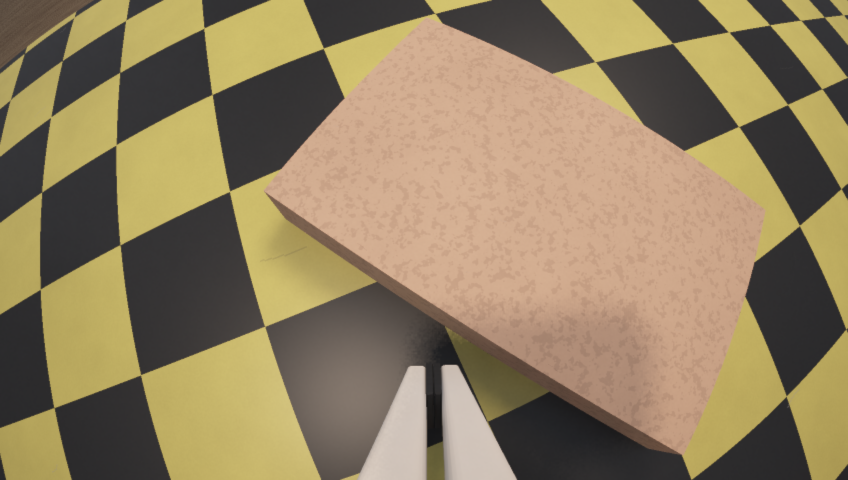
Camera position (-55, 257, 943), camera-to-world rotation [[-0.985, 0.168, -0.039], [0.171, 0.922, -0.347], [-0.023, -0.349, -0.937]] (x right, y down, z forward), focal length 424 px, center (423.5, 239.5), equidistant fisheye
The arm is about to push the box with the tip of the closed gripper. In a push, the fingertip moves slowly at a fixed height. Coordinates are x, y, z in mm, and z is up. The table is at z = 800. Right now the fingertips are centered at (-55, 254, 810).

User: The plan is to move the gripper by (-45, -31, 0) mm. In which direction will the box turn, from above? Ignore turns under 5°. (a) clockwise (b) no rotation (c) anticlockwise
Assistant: c

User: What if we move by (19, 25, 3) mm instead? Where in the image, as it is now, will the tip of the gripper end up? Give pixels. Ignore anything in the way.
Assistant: (385, 468)

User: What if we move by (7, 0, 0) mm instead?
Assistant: (412, 384)
